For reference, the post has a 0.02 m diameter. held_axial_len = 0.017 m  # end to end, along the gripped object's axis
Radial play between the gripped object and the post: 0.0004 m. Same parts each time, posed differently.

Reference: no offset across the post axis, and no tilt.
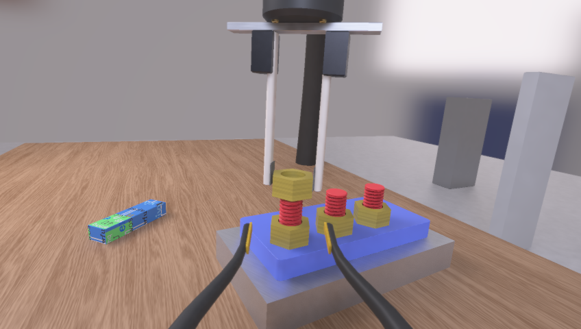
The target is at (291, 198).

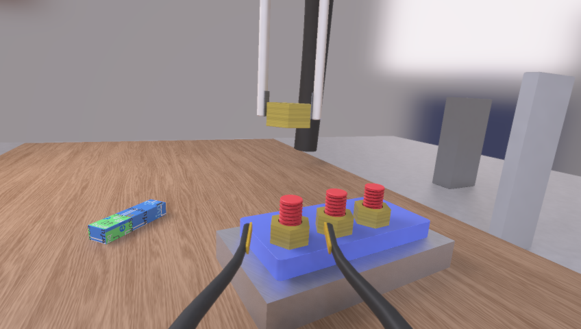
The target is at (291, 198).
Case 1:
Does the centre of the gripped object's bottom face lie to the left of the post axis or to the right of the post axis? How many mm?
Left, 6.0 mm
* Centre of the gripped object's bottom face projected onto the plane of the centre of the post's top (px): (284, 201)
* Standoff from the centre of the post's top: 61.4 mm

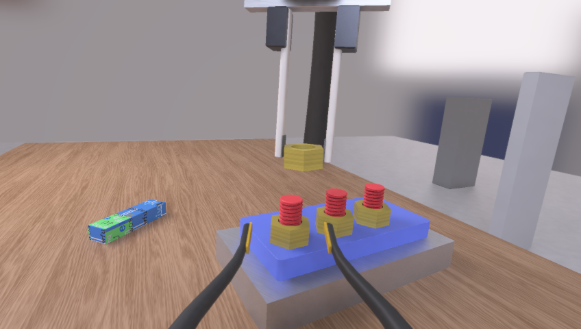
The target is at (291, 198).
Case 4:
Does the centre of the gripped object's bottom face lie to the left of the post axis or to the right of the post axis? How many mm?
Right, 7.9 mm
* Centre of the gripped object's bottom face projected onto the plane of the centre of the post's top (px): (301, 193)
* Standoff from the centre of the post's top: 24.9 mm

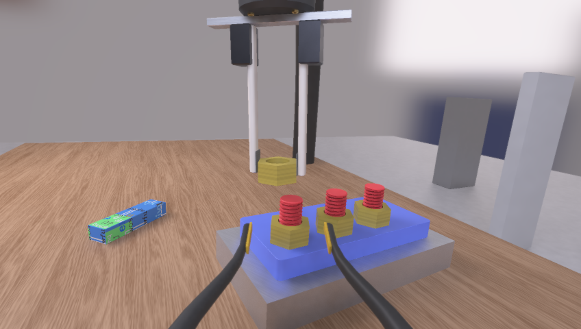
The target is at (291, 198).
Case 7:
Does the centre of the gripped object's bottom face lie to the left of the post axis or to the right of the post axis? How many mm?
Left, 12.7 mm
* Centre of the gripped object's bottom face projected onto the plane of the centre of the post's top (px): (277, 192)
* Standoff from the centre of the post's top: 11.6 mm

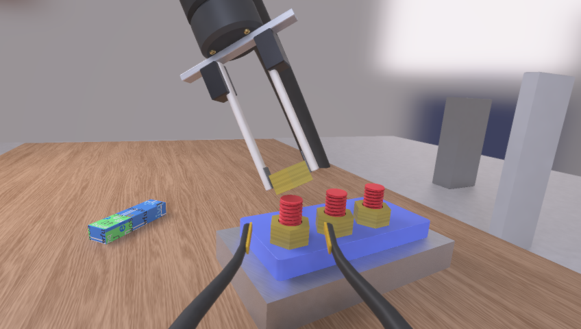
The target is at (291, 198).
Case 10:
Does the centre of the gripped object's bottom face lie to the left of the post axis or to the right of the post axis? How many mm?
Right, 2.5 mm
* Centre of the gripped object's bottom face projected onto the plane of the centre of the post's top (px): (294, 197)
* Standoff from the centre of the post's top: 9.4 mm

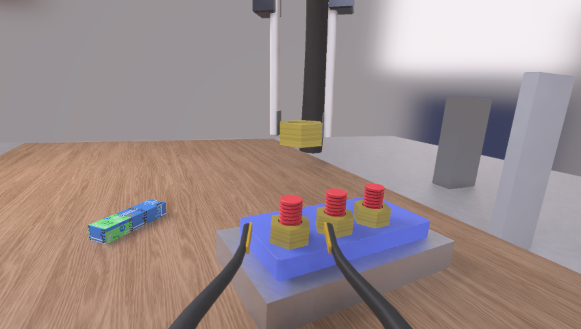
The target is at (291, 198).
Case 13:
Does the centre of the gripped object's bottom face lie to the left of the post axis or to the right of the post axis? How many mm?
Right, 4.4 mm
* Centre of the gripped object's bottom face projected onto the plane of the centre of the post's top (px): (296, 199)
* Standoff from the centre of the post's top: 47.0 mm

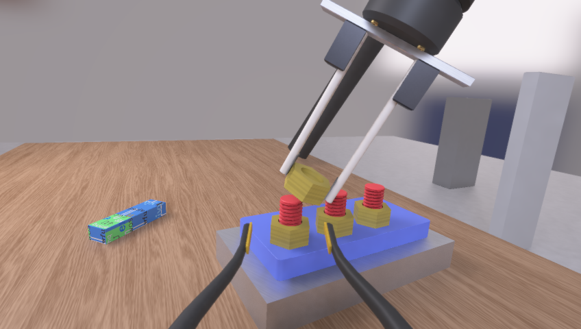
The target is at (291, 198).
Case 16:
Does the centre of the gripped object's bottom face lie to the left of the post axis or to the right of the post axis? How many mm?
Right, 8.1 mm
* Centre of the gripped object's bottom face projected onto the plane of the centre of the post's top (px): (301, 201)
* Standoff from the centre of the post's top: 8.1 mm

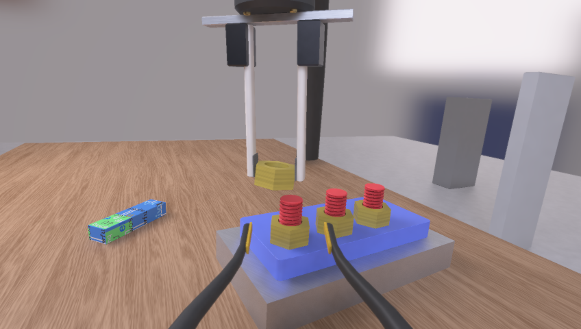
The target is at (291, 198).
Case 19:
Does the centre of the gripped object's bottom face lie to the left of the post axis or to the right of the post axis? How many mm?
Left, 15.0 mm
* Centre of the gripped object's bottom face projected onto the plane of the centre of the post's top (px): (273, 195)
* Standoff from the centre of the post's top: 9.7 mm
